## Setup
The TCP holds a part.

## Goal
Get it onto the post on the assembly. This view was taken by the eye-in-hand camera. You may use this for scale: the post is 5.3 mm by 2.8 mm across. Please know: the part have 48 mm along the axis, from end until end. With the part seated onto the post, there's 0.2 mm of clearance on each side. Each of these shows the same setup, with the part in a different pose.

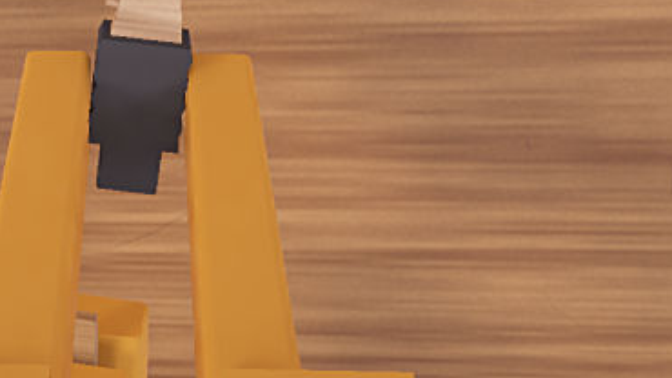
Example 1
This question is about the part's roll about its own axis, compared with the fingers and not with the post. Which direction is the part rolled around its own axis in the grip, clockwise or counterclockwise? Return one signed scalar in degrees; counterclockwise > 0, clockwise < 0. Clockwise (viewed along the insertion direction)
0
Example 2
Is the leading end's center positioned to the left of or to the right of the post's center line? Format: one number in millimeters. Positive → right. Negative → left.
7
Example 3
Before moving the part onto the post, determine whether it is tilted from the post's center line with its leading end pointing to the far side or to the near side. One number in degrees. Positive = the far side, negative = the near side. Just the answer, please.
-4
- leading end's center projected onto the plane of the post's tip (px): (124, 318)
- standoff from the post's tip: 27 mm

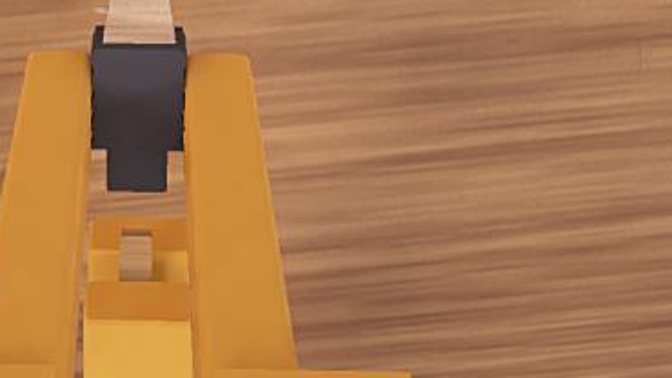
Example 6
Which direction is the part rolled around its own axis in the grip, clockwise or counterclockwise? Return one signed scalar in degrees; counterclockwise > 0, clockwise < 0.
0
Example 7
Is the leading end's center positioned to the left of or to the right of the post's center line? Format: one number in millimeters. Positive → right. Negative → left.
0
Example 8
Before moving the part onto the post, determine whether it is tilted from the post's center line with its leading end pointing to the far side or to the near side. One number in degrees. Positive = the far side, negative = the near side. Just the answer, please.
0
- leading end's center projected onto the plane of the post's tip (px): (135, 232)
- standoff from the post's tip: 10 mm

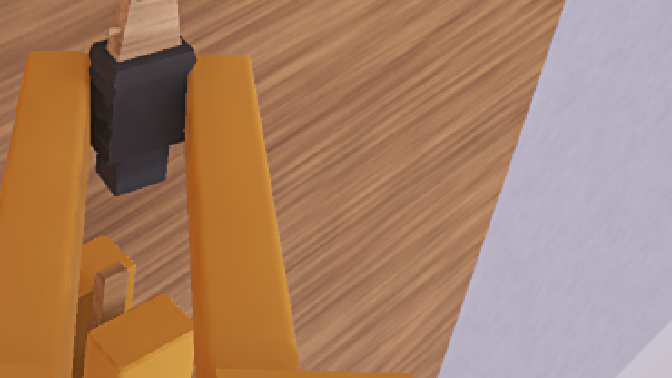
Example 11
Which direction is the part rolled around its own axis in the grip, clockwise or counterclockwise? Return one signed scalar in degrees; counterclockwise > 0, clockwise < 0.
30
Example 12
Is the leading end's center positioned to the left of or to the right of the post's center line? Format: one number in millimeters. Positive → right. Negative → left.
1
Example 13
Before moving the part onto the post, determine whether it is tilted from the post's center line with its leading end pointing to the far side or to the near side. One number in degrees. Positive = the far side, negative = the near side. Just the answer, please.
2
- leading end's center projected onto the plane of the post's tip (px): (118, 279)
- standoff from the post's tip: 22 mm

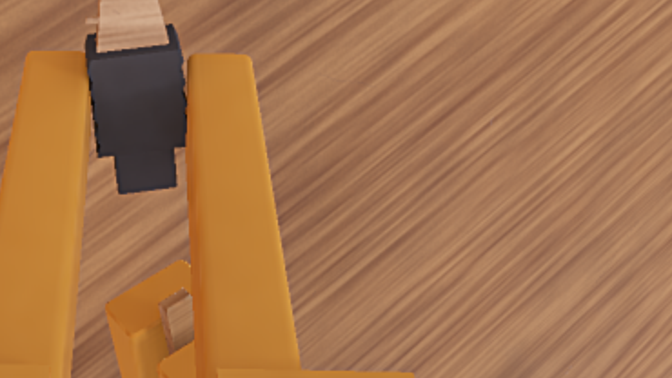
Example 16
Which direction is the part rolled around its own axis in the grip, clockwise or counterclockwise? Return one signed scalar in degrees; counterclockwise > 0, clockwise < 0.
6
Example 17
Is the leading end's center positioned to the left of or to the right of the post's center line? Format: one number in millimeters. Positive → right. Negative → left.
-1
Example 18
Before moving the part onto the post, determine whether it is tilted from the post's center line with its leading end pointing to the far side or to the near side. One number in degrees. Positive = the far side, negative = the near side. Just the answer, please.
-2
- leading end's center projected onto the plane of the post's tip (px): (170, 293)
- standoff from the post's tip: 25 mm

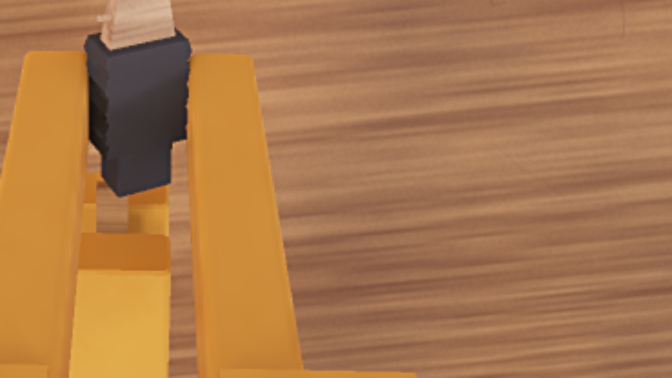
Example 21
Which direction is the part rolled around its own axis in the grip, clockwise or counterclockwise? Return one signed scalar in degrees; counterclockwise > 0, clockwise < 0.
27
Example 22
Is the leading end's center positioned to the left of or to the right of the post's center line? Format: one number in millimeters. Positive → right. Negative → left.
4
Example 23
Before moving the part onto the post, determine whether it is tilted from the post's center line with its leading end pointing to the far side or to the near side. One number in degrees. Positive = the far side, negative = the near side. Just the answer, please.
0
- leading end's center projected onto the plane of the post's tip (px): (135, 191)
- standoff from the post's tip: 2 mm

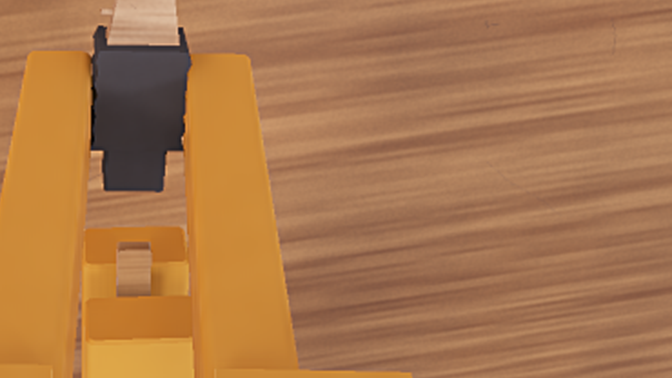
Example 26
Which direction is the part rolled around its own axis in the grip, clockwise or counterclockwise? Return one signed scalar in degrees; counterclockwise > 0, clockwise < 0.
5
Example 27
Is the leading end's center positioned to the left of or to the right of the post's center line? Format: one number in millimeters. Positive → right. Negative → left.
-1
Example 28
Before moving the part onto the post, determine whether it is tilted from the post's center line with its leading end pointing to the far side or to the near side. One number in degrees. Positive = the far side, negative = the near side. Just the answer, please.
0
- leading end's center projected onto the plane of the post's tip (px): (131, 216)
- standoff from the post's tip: 7 mm
